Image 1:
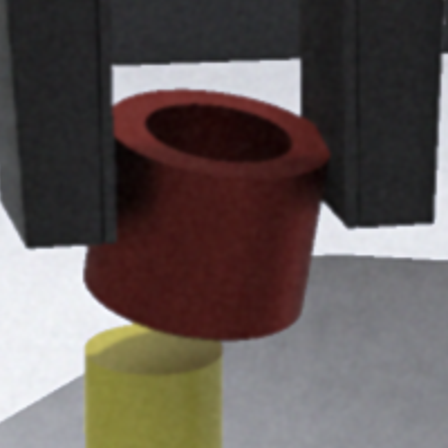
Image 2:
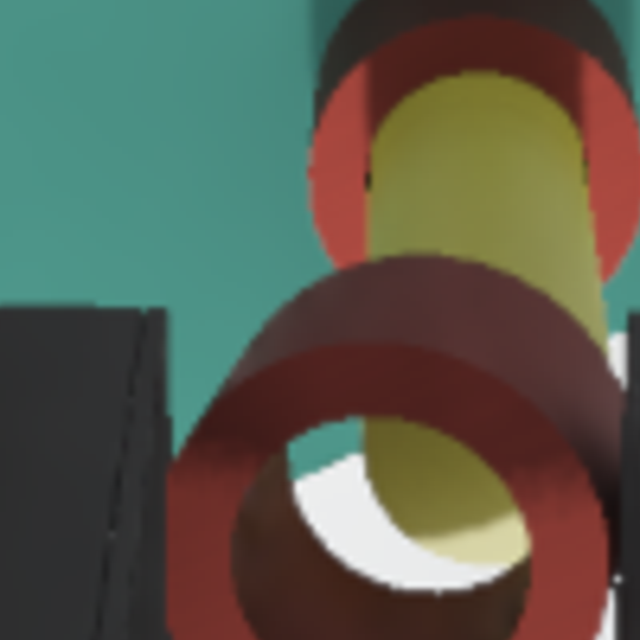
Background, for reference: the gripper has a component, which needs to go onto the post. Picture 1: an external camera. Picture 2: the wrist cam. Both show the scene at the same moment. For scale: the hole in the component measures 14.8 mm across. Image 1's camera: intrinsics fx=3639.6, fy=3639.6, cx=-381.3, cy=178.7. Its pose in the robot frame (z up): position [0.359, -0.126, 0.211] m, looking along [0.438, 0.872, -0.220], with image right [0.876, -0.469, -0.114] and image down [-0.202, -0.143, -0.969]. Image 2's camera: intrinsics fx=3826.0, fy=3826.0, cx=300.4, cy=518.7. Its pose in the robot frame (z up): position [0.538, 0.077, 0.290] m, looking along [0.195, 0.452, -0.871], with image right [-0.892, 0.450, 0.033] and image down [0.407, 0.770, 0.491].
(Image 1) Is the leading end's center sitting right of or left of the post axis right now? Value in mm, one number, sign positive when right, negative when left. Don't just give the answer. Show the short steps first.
Leading end at (191, 293), post at (153, 348)
Gap along the axis ≈ 6.7 mm
Pushed straight on, it lands at (191, 353)
Its miss has a component of 38.5 px right
Scale that way ≈ 9.83 px/mm
Offset = 38.5 / 9.83 = 3.9 mm
Answer: 3.9
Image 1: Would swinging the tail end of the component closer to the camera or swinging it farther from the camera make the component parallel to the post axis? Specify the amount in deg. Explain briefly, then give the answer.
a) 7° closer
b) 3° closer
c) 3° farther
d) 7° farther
If it were straight, the component would be seen about 69° from end-on
It's seen about 66° from end-on
Its tail end leans 69 - 66 = 3° closer to the camera, so its leading end points farther from the camera
Answer: c
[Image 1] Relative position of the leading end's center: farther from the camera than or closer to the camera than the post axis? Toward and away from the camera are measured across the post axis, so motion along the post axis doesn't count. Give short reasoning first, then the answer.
Image 1: leading end at (191, 293), post at (153, 348)
Image 2: leading end at (426, 458), post at (491, 447)
Let g be the gap along the axis, d the offset away from image 1's camera, and s the offset to the right in image 1
s ≈ 3.9 mm
In image 1 it looks 5.7 mm out along the axis: 0.93 g + 0.38 d = 5.7
In image 2 it looks 0.4 mm out along the axis: 0.37 g + 0.9 d - 0.23 s = 0.4
Solving: g = 6.7 mm, d = -1.3 mm
Answer: closer
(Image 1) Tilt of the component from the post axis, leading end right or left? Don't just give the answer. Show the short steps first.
Leading end at (191, 293)
10 mm back along its center line: (206, 204)
If it were straight, that would be at (191, 200)
The difference has a component of 14.8 px right
At about 10.02 px/mm, that's 14.8 / 10.02 = 1.5 mm
Its tail end leans asin(1.5 / 10) = 9° that way, so its leading end points left
Answer: left
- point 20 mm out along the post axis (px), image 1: (152, 165)
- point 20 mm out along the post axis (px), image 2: (499, 594)
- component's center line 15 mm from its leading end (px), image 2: (387, 545)
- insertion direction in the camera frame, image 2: [0.03, -0.39, 0.92]
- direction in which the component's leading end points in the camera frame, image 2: [0.16, -0.30, 0.94]
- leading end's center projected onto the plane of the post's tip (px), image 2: (426, 412)
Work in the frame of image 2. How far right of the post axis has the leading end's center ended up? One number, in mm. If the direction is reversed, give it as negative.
-3.5
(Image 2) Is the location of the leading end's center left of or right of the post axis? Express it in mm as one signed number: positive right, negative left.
-3.5
